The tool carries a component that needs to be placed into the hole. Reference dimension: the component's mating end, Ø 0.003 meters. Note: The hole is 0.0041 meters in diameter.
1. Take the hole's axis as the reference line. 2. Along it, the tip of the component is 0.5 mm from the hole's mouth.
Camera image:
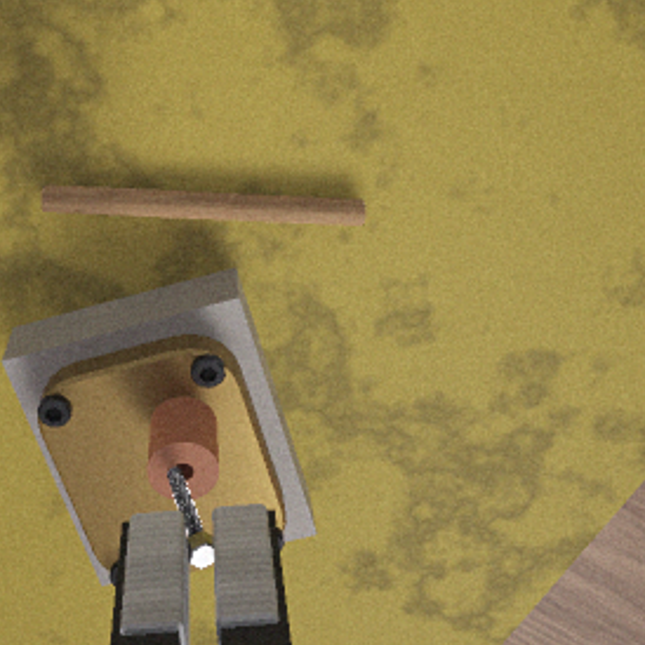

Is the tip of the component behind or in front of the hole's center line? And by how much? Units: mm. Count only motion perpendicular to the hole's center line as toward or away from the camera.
0 mm
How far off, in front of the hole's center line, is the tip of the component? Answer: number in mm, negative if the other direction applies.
0
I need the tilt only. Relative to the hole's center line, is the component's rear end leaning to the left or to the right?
right
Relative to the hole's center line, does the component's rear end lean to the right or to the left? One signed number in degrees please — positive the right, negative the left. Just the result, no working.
15.5
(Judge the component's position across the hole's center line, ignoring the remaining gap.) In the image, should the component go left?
No
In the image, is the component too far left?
Yes
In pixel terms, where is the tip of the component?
x=174, y=472
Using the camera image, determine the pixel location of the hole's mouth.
x=183, y=472
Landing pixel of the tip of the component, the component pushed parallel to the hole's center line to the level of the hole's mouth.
x=174, y=470
